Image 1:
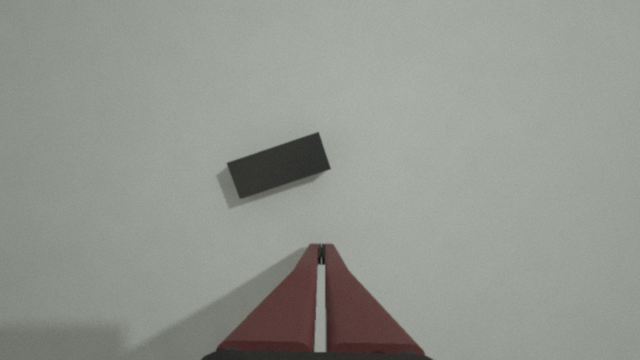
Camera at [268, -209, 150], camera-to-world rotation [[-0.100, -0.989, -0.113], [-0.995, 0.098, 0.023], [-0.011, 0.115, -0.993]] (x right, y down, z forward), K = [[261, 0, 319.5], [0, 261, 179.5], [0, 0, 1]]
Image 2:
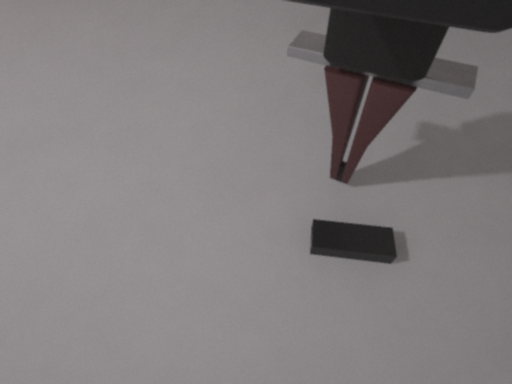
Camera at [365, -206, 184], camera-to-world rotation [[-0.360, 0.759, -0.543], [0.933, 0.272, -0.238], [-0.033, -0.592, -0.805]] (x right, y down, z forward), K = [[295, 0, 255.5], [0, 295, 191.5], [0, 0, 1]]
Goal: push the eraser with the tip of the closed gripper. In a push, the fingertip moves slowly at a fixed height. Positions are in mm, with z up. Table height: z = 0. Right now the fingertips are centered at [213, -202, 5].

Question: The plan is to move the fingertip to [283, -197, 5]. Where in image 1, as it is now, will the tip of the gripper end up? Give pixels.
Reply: [298, 123]

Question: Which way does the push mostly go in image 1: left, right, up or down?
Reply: up

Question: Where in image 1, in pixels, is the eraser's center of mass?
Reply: [280, 165]

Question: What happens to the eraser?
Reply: It slides, and turns counterclockwise by about 55° (seen from above).

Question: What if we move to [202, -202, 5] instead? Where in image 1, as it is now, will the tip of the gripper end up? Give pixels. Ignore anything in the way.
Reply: [323, 265]
